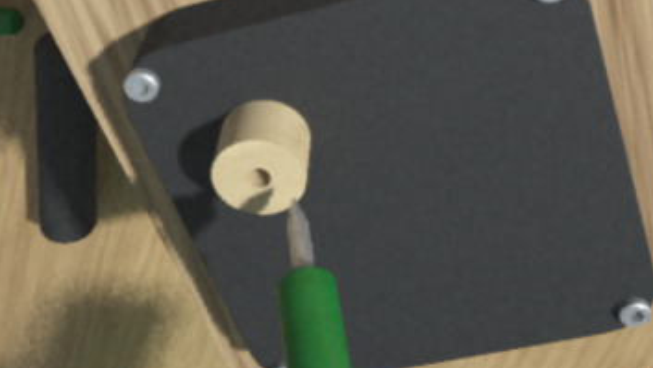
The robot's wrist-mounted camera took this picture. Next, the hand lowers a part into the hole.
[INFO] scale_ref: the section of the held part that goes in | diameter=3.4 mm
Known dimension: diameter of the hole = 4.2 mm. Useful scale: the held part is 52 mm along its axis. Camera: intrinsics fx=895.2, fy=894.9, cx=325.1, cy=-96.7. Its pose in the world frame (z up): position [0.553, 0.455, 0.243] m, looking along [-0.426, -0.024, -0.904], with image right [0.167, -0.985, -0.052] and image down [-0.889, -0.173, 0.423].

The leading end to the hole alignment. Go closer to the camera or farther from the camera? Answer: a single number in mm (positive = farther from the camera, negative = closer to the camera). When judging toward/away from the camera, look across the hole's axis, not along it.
1.4
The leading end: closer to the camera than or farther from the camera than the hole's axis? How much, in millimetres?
Closer, 1.4 mm
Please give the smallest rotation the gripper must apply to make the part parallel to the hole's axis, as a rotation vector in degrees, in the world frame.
[-13, 7, 0]
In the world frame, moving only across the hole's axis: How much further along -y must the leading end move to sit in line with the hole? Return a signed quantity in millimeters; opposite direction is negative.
-6.0
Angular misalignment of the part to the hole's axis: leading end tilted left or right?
Left
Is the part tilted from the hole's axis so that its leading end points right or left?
Left
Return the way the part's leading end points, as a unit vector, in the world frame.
[0.12, 0.22, -0.97]
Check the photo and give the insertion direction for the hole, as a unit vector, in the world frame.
[0.00, 0.00, -1.00]
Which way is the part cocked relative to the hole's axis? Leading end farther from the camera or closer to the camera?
Closer
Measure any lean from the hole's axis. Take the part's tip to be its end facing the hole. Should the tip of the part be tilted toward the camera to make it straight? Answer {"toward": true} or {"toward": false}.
{"toward": false}
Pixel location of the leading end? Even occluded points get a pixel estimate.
[293, 198]
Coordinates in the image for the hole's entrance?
[258, 178]
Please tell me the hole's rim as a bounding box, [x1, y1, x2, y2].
[246, 168, 271, 187]
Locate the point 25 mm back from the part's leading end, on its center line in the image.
[315, 349]
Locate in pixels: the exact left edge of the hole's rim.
[246, 176]
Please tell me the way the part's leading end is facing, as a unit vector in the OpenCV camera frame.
[-0.15, -0.55, 0.82]
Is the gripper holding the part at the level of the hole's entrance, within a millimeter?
No
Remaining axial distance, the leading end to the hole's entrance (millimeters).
5.0 mm
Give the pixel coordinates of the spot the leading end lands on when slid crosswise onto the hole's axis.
[255, 200]
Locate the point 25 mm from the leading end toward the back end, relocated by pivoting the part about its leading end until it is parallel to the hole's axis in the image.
[277, 333]
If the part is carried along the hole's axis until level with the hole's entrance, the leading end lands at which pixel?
[296, 176]
